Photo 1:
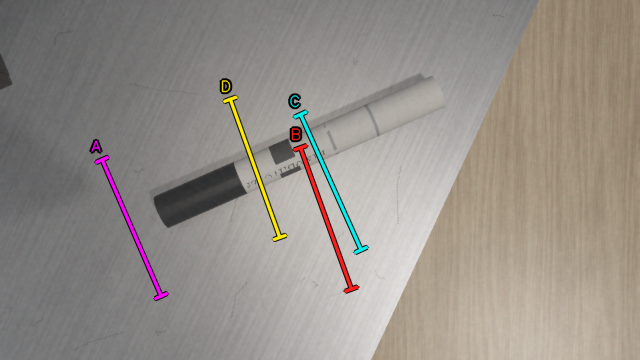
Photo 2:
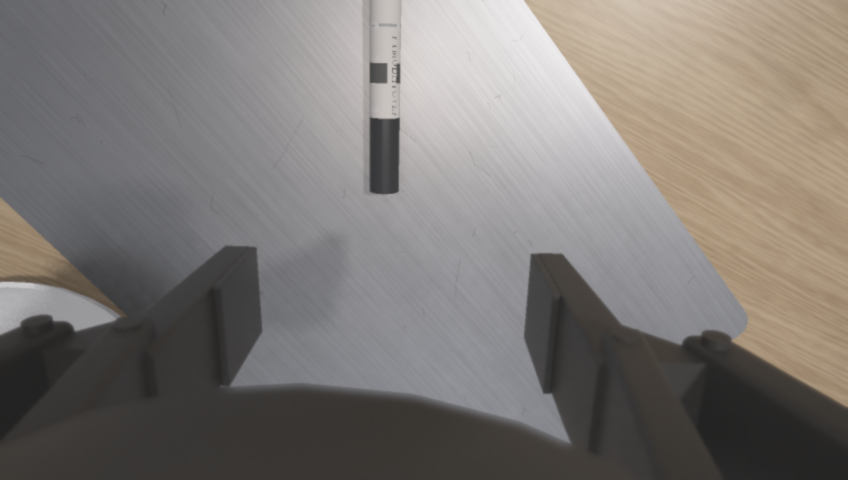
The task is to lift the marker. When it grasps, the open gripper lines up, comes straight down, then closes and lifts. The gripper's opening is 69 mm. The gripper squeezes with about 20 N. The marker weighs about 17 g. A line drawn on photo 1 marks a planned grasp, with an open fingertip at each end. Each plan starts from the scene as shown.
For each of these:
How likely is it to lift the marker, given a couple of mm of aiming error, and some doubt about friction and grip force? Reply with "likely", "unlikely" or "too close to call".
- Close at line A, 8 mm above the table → unlikely
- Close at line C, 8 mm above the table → likely
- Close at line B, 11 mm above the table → unlikely
